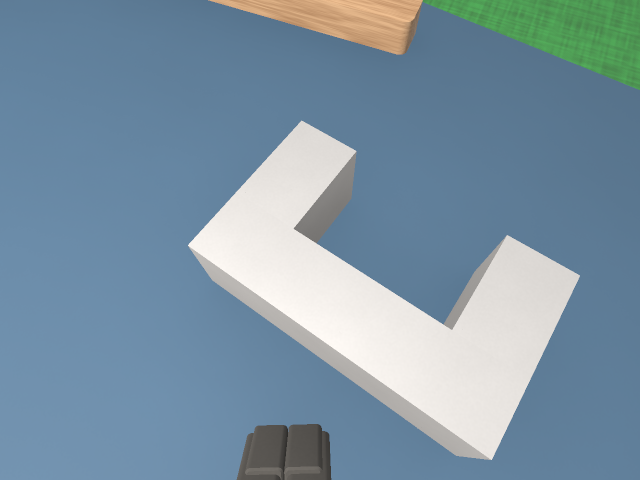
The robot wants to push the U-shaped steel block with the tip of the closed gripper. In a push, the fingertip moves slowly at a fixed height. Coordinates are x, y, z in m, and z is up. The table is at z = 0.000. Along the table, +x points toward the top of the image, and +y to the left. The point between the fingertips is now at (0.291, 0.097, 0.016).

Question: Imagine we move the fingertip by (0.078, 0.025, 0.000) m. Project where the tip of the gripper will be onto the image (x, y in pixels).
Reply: (224, 204)

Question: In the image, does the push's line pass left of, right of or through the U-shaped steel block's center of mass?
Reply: Left of it

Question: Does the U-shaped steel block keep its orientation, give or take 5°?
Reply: No
